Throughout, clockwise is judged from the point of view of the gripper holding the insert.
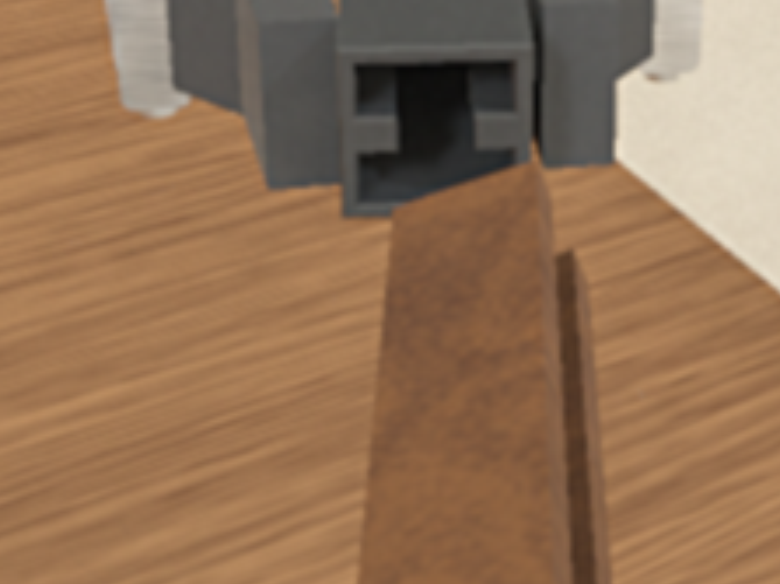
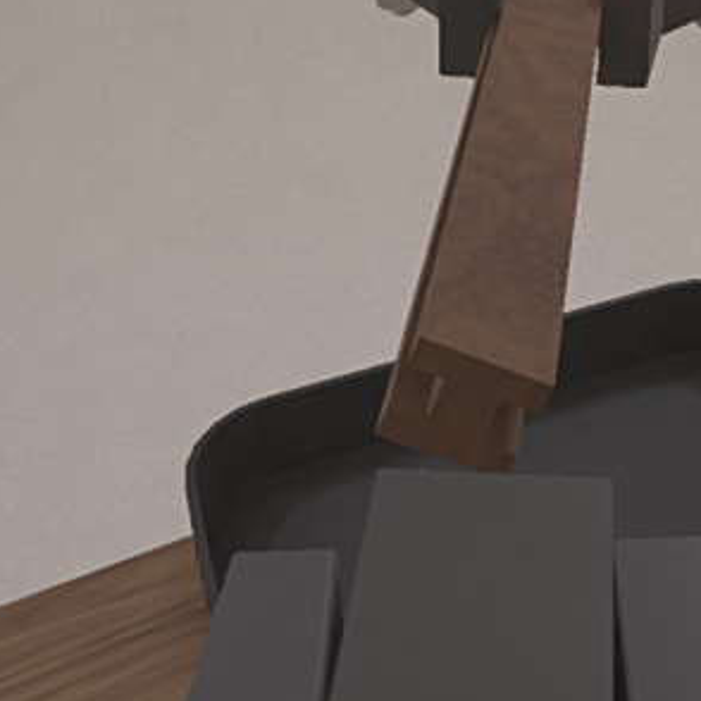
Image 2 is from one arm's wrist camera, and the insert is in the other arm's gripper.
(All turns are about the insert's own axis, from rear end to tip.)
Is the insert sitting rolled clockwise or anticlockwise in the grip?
anticlockwise
